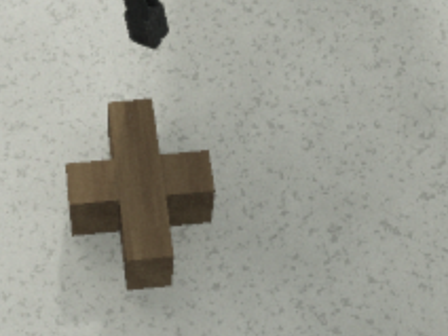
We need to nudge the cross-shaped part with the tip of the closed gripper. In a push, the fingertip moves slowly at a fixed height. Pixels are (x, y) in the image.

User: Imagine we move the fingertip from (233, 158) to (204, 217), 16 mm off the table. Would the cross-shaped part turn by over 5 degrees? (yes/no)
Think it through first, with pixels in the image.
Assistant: In the image, it goes mostly down.
The center of mass is at (139, 193).
The push's line passes right of the center of mass.
Pushing down, right of the center of mass, turns it clockwise.
Answer: yes
